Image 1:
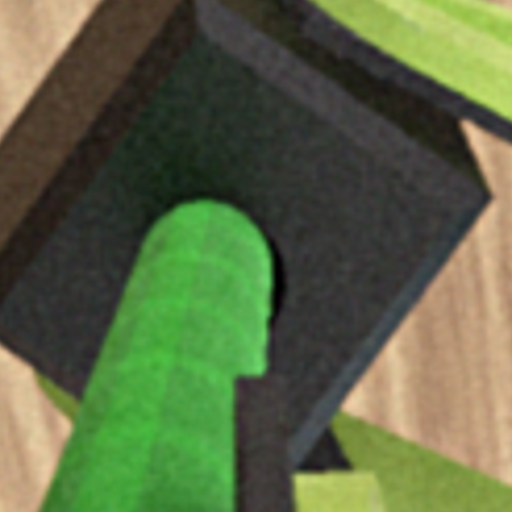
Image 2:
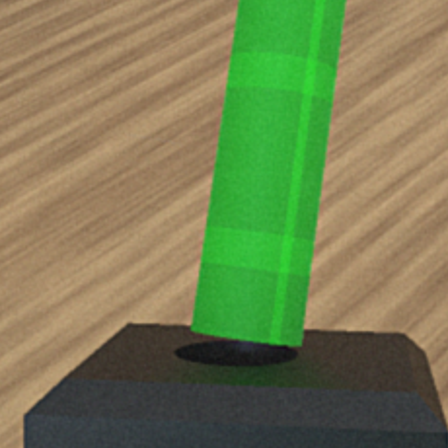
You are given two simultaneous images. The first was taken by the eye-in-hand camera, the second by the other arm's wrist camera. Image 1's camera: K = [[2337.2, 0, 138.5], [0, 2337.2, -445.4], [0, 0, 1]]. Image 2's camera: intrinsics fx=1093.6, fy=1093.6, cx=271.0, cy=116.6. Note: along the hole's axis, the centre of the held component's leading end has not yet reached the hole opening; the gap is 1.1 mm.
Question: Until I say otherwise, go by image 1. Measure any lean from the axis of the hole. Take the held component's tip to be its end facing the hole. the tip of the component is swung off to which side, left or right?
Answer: right
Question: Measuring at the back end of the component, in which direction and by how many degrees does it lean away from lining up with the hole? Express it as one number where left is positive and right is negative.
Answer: +3°
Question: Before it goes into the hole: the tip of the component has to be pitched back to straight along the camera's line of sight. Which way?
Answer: Toward the lens
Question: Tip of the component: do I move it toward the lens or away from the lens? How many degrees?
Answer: Toward the lens, 10°
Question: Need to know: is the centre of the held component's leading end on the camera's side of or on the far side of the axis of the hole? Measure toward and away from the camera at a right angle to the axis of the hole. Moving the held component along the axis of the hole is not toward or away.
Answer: camera's side
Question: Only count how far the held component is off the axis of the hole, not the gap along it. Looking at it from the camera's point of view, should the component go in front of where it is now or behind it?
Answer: behind
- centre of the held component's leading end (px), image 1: (205, 269)
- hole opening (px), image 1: (216, 282)
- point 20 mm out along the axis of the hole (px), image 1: (224, 391)
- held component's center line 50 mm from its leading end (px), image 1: (166, 437)
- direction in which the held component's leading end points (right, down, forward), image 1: [0.07, 0.12, 0.99]
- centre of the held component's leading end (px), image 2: (245, 337)
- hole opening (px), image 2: (236, 352)
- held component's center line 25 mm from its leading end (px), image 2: (284, 59)
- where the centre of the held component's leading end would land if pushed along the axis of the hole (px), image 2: (245, 349)
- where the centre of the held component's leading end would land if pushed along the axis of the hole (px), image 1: (204, 264)
